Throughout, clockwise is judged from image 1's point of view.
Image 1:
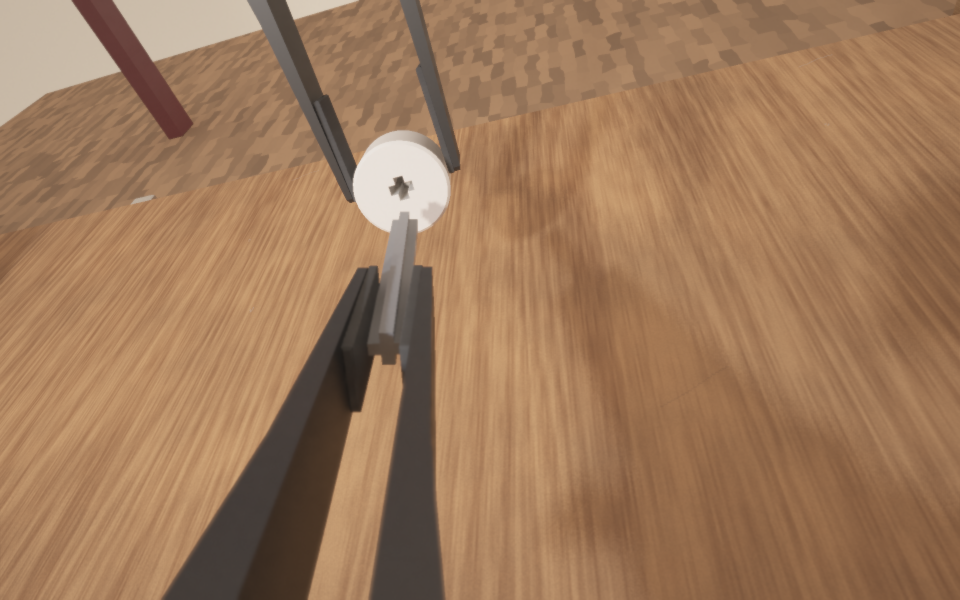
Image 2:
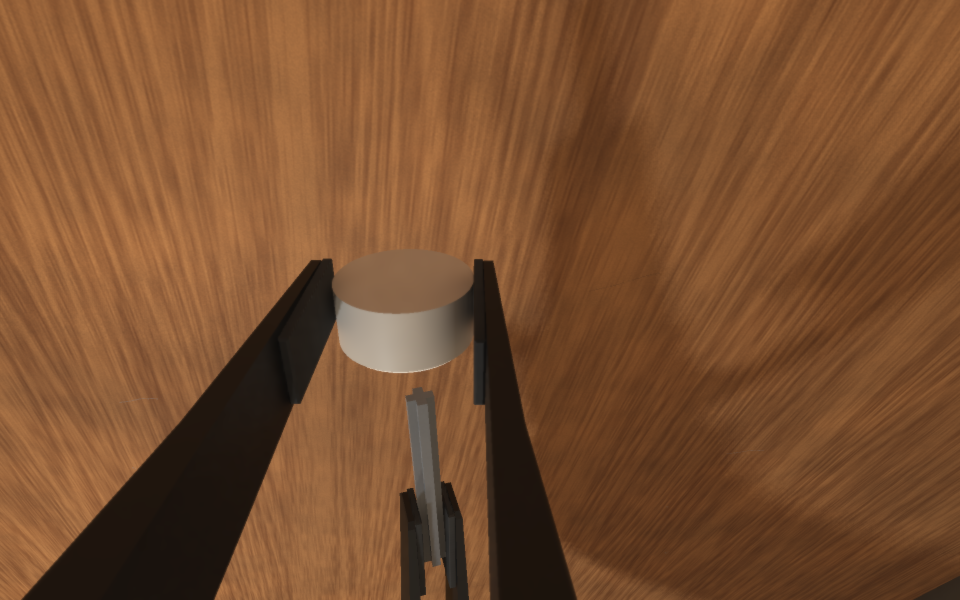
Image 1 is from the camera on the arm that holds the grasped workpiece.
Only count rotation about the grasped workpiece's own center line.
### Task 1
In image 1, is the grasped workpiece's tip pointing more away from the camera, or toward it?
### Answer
Away
